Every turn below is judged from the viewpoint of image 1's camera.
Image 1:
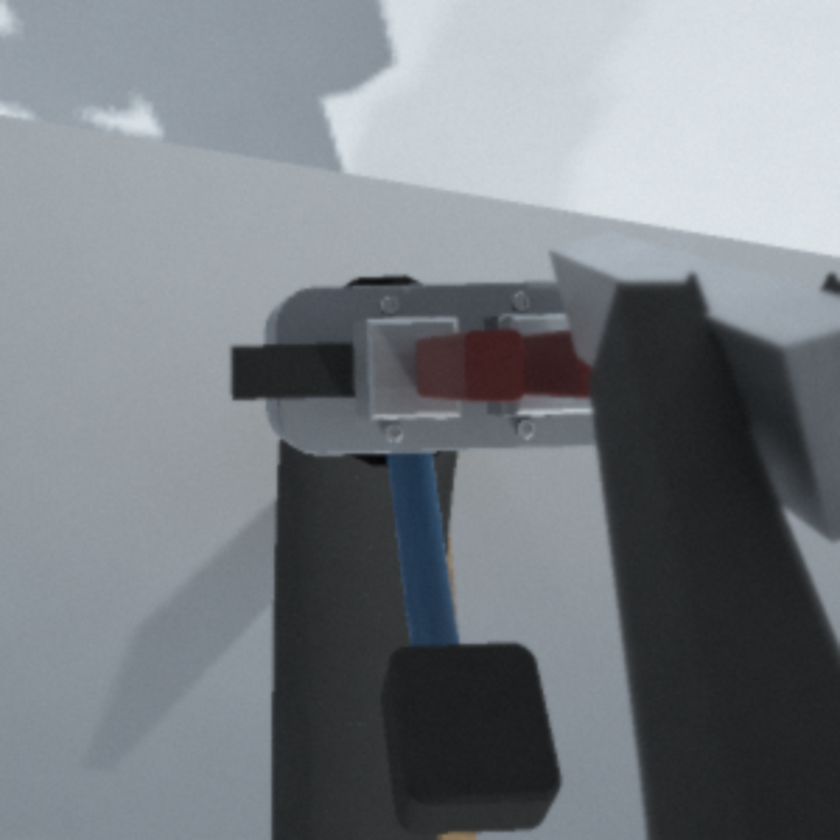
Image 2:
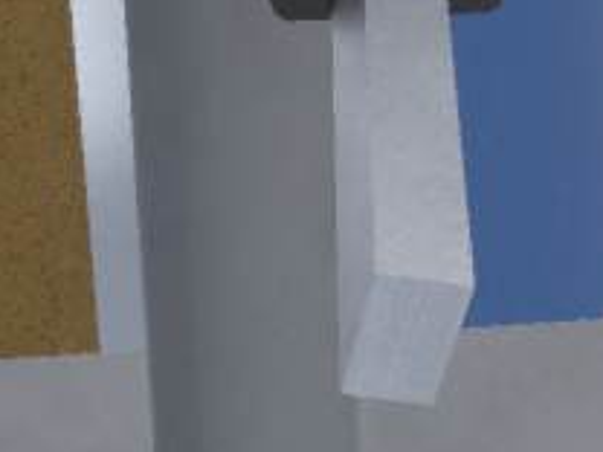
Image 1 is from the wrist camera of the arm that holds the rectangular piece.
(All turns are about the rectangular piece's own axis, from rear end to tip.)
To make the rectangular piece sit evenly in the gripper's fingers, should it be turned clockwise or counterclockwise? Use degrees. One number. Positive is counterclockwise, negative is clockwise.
-17
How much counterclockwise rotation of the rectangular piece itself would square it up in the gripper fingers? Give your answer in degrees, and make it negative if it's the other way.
-17
